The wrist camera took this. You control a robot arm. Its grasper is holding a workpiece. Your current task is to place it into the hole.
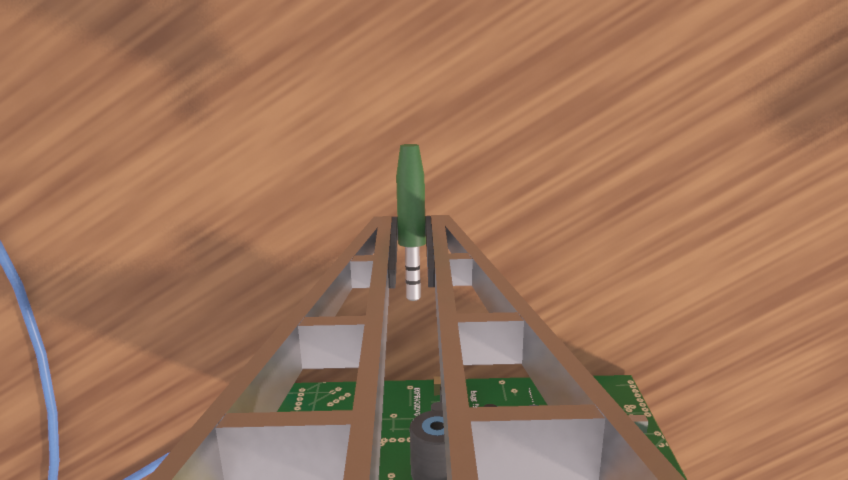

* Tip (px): (413, 299)
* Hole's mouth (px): (437, 425)
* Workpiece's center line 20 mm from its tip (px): (411, 218)
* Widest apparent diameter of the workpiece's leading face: 10 px
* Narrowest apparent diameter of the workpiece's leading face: 4 px
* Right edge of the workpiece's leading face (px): (418, 298)
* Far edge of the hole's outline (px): (437, 421)
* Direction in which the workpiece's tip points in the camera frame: [0.02, 0.96, 0.27]
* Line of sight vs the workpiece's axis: 69 degrees

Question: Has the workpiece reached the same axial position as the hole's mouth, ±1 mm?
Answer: No
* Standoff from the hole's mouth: 37 mm
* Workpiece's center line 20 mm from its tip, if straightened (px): (411, 221)
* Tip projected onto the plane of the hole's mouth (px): (416, 425)

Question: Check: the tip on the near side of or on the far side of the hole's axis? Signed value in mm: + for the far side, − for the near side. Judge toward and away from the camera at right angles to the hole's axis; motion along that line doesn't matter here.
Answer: 0

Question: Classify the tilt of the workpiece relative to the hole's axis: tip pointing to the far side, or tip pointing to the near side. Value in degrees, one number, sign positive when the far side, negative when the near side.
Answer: -6

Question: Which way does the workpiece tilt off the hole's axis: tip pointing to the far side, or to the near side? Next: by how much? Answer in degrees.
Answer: 6 degrees to the near side
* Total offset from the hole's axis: 5 mm
